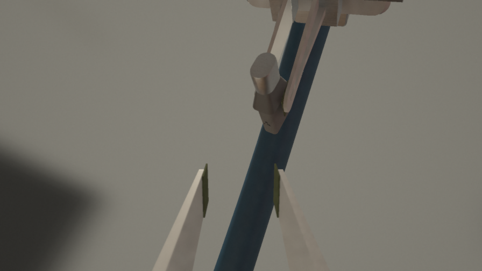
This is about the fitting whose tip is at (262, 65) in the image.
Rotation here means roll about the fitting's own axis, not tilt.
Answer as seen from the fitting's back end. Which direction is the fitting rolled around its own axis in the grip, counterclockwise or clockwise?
Counterclockwise
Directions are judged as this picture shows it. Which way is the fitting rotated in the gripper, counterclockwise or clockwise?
Clockwise
